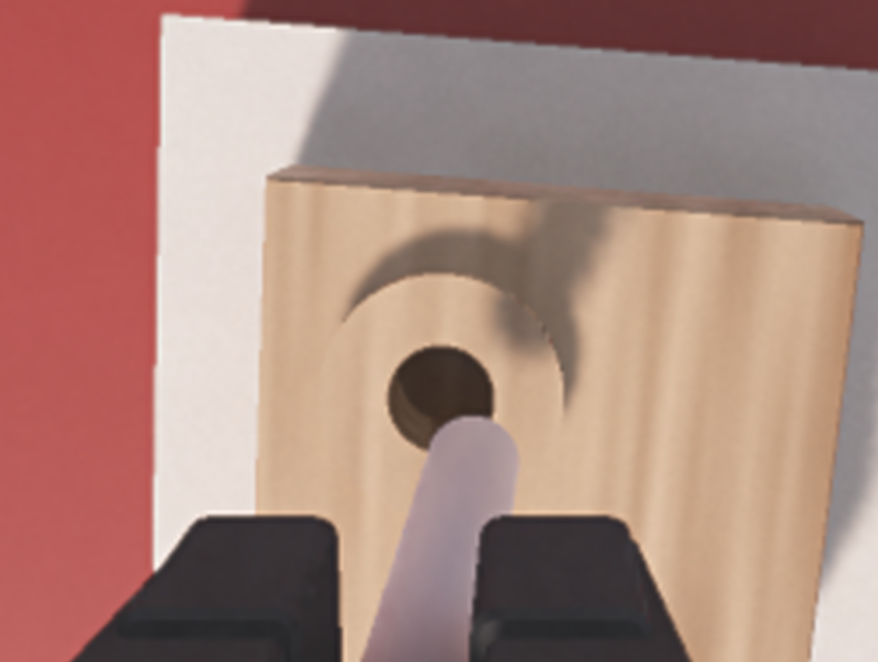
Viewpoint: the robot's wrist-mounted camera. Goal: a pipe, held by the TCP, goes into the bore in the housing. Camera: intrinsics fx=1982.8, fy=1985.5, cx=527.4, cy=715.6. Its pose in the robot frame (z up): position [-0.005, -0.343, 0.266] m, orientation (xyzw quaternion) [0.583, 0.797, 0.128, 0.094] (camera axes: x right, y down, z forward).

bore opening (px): [441, 399]
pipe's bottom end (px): [473, 461]
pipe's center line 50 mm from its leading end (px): [428, 653]
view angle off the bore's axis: 9°
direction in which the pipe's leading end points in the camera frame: [0.03, -0.37, 0.93]

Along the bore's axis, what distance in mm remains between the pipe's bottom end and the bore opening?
Hard to tell when looking along the axis: probably 0 to 17 mm. A side view would settle it.
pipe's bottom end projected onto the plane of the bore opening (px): [476, 439]

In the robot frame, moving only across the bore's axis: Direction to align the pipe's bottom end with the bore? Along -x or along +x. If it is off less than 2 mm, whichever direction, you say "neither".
-x

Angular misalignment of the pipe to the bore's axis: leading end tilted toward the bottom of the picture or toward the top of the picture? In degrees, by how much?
up, 4°

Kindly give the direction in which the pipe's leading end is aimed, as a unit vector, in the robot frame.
[-0.07, 0.01, -1.00]

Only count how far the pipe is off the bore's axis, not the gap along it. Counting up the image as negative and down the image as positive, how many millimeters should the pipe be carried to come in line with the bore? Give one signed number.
-3.7 mm

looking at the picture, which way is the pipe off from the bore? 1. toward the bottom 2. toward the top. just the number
1

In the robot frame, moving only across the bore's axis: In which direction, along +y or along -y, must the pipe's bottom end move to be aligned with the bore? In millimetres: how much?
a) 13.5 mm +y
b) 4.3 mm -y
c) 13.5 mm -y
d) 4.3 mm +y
b

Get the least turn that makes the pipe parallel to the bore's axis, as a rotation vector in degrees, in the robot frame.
[-1, -4, 0]

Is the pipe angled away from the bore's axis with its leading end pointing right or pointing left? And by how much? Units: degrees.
right, 2°

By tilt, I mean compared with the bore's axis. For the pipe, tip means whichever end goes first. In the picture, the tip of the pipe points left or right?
right
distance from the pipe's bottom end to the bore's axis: 5.0 mm
